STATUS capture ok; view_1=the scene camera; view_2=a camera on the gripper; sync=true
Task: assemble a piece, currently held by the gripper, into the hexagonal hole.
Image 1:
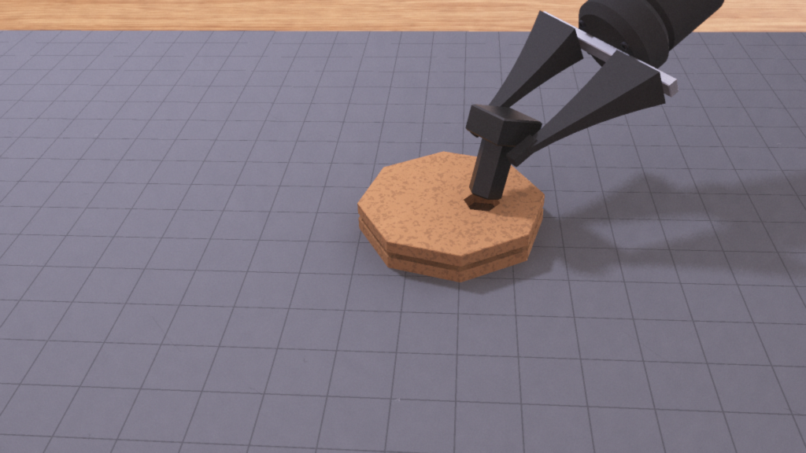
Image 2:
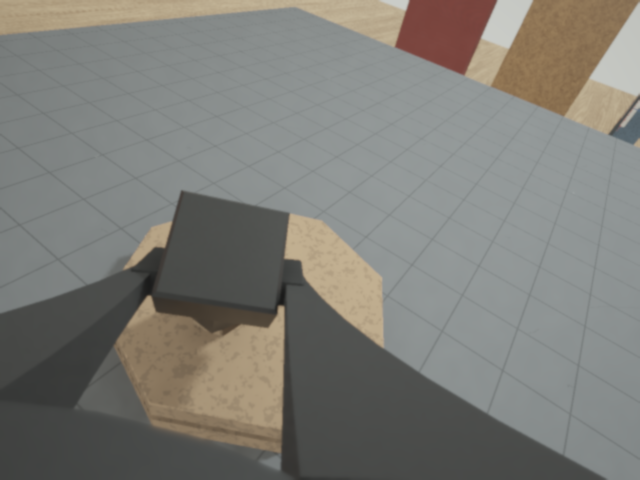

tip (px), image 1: (484,194)
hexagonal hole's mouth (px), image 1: (481,201)
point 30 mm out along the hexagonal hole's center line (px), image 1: (483,156)
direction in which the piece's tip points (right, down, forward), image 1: [-0.22, 0.91, 0.34]
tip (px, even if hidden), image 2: (217,305)
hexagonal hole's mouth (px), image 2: (219,311)
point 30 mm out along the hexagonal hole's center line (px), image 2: (222,253)
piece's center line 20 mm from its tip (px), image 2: (220,286)
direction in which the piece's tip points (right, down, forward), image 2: [-0.28, 0.43, 0.86]
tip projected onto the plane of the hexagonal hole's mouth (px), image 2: (216,313)
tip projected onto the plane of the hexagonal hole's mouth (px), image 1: (484,201)

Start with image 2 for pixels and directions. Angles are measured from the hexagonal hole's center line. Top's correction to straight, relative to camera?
21° away from the camera.

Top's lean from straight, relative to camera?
21° toward the camera.

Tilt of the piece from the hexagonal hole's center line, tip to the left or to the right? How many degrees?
2° left

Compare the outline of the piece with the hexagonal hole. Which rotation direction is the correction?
Counterclockwise
